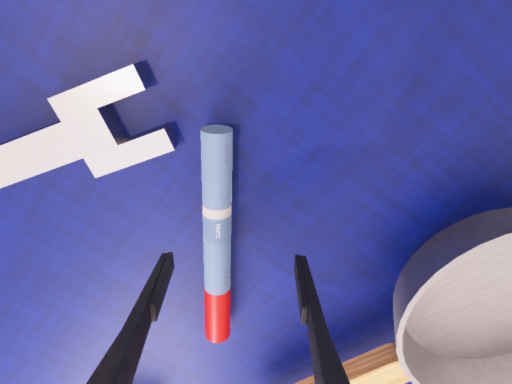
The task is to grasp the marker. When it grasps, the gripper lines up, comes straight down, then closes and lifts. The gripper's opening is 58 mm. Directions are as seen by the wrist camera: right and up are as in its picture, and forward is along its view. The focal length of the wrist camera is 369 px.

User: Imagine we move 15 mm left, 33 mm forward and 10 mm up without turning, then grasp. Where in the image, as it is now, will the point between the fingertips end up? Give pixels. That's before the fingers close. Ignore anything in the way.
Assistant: (210, 231)

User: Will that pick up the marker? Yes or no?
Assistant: Yes
